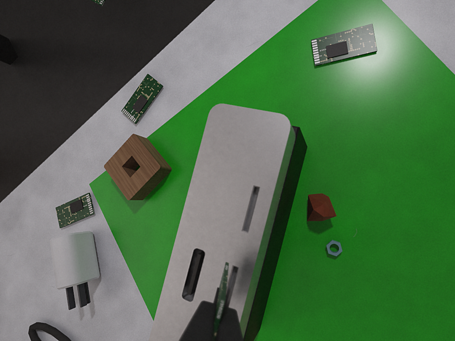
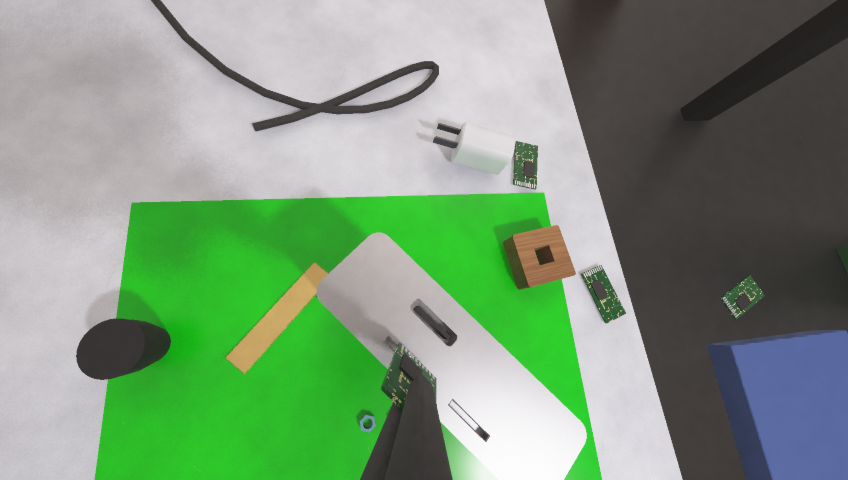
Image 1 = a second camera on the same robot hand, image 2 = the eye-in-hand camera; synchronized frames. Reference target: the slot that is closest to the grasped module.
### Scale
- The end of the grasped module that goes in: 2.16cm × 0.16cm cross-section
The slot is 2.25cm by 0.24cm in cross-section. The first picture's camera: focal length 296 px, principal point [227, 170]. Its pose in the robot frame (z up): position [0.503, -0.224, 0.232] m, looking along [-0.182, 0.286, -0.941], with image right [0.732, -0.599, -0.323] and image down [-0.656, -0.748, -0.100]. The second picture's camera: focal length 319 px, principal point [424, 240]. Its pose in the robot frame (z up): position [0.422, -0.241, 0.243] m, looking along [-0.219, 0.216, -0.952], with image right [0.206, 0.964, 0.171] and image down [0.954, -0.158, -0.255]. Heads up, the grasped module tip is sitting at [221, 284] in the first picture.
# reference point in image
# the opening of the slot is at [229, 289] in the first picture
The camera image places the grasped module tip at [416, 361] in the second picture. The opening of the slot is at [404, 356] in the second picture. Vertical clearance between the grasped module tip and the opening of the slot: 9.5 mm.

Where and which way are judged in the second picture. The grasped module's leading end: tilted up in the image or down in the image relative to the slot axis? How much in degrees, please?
up, 13°
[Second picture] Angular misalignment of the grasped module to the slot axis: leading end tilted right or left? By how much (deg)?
right, 11°
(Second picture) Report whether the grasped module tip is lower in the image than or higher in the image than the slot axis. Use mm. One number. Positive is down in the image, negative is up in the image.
1.2
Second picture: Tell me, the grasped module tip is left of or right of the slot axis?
right
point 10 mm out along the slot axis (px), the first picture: [222, 295]
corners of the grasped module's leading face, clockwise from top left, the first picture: [225, 261], [229, 262], [217, 308], [213, 307]
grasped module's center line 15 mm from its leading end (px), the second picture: [414, 374]
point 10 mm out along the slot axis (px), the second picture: [406, 358]
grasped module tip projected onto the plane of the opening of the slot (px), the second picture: [413, 359]
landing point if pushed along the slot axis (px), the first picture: [227, 279]
